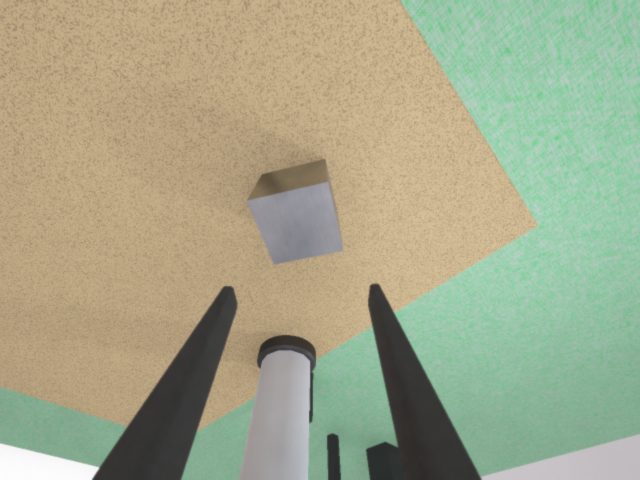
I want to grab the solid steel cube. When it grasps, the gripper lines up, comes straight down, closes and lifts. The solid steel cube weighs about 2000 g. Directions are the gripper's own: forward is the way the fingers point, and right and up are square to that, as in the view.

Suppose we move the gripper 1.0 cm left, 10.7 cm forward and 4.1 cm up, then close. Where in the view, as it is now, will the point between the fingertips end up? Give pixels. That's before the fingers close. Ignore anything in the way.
(293, 163)

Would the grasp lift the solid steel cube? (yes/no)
no

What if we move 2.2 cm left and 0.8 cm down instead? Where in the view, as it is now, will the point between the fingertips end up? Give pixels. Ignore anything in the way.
(264, 305)

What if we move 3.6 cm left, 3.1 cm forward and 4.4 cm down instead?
(259, 309)

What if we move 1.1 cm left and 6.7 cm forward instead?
(292, 233)

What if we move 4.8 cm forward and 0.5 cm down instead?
(305, 251)
